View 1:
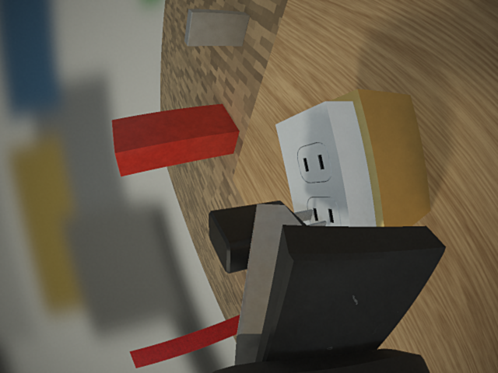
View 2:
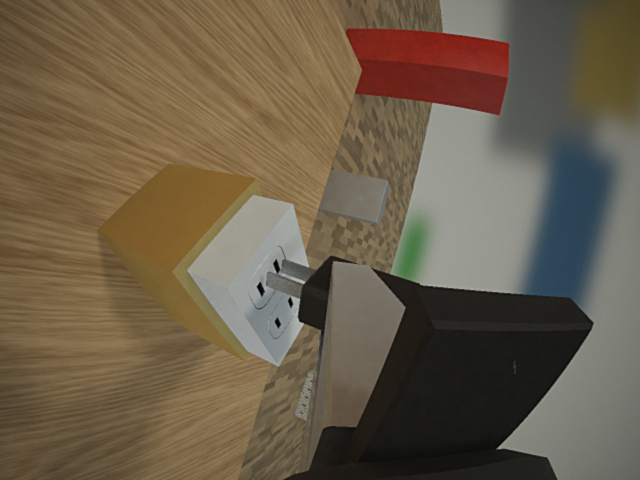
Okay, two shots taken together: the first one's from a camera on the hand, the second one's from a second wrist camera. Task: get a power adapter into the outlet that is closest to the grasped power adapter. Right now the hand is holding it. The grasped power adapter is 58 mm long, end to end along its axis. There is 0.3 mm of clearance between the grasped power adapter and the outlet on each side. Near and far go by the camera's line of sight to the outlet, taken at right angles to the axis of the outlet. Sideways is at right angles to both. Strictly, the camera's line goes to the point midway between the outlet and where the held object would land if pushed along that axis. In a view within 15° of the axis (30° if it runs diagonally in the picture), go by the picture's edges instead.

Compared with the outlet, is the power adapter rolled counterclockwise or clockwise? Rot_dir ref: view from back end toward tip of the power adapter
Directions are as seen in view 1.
Clockwise

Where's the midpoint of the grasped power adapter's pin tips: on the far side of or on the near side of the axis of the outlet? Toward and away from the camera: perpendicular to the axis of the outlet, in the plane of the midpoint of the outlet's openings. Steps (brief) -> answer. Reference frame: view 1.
View 1: tip at [318, 219], outlet at [323, 215]
View 2: tip at [274, 271], outlet at [269, 277]
Let g be the gap along the axis, d the offset away from view 1's camera, and s the offset downward in view 1
s ≈ 1.4 mm
In view 1 it looks 3.5 mm out along the axis: 0.77 g + 0.64 d = 3.5
In view 2 it looks -3.2 mm across the axis (down is positive): -0.99 d - 0.17 s = -3.2
Solving: g = 2.1 mm, d = 3.0 mm
Answer: Far side

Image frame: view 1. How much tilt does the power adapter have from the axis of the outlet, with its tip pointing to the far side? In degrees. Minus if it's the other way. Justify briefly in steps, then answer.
If it were straight, the power adapter would be seen about 52° from end-on
It's seen about 53° from end-on
Its back end leans 53 - 52 = 1° to the far side, so its tip points to the near side
Answer: -1

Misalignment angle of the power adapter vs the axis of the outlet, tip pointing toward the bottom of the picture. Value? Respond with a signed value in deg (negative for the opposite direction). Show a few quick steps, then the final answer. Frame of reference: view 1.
Tip at [318, 219]
50 mm back along its center line: [233, 238]
If it were straight, that would be at [237, 250]
The difference has a component of 12.8 px toward the top of the picture
At about 2.13 px/mm, that's 12.8 / 2.13 = 6.0 mm
Its back end leans asin(6.0 / 50) = 7° that way, so its tip points toward the bottom of the picture
Answer: 7

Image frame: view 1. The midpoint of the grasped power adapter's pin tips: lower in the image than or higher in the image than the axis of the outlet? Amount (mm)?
1.4 mm lower
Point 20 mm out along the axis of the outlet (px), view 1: [294, 226]
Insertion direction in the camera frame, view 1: [0.88, -0.22, 0.43]
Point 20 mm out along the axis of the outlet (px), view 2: [310, 293]
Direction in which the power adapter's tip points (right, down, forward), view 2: [-0.91, -0.29, 0.29]
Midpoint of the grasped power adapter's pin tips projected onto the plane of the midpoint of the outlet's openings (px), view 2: [270, 270]
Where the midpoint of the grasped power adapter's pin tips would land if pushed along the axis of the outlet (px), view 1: [320, 218]
